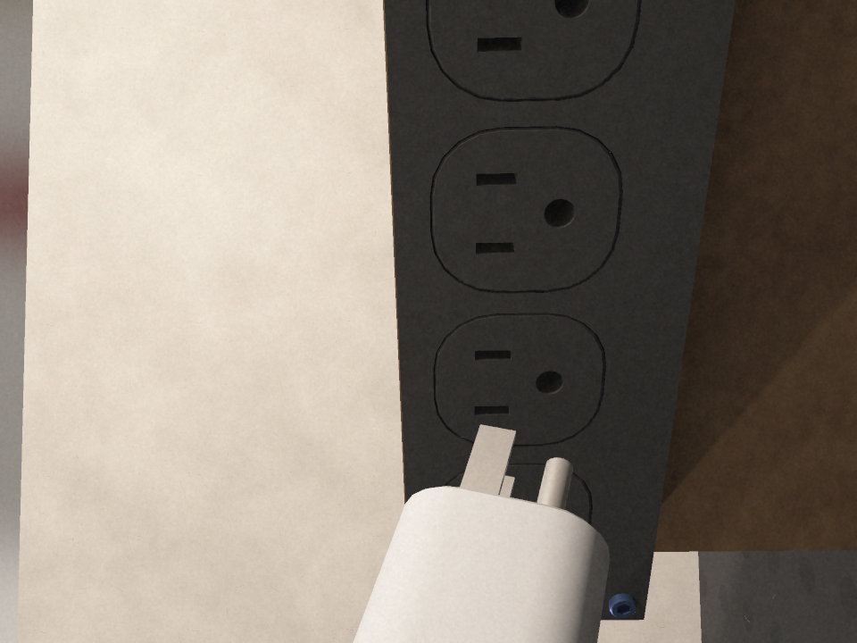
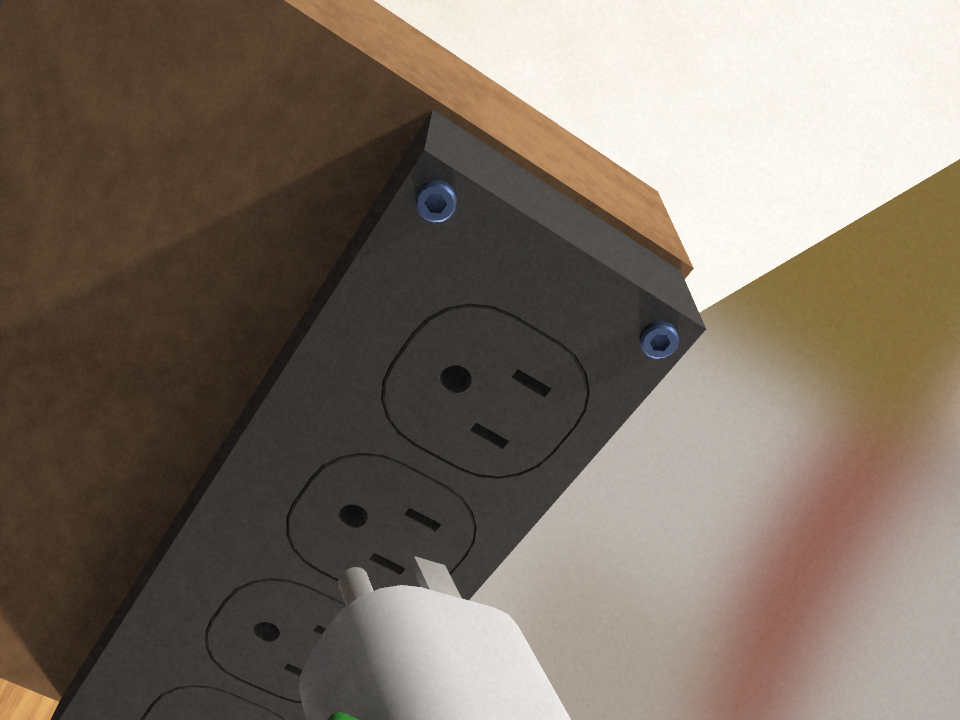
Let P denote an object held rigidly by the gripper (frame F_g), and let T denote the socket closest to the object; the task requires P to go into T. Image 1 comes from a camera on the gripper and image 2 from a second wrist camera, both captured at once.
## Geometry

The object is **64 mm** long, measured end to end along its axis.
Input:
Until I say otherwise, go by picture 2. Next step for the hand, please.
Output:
Swing the object's tail end 20° left and 5° away from the camera, pivoting on its tip. Move the object 2 mm left and 4 mm away from the camera. Then guide it straight in.
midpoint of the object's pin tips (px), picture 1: (526, 458)
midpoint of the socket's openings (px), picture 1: (519, 383)
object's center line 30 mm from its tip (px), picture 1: (487, 609)
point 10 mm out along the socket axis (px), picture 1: (523, 413)
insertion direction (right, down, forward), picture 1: [0.01, -0.48, 0.88]
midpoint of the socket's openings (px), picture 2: (380, 530)
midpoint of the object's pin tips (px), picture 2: (382, 585)
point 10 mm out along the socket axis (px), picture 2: (375, 567)
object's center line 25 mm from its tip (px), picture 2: (427, 695)
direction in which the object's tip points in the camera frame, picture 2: [-0.34, -0.43, 0.83]
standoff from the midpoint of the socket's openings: 18 mm
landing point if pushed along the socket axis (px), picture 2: (392, 516)
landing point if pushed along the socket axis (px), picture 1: (518, 400)

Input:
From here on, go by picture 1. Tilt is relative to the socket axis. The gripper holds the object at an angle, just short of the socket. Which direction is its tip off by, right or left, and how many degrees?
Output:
Right, 18 degrees

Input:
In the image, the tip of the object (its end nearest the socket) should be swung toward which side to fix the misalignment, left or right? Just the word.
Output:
left

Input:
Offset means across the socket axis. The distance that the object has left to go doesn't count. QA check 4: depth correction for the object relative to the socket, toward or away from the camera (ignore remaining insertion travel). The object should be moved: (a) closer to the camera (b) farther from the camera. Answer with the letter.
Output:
a

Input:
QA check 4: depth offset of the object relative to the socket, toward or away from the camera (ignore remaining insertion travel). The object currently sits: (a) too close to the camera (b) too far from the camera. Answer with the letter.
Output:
b
